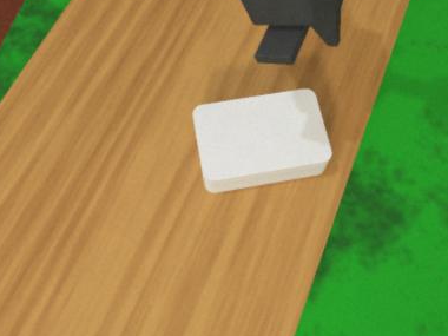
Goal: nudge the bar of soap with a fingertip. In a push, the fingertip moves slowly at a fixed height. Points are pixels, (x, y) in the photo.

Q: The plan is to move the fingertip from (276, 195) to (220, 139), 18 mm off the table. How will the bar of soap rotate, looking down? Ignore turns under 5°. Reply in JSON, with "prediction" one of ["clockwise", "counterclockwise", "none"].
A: {"prediction": "clockwise"}
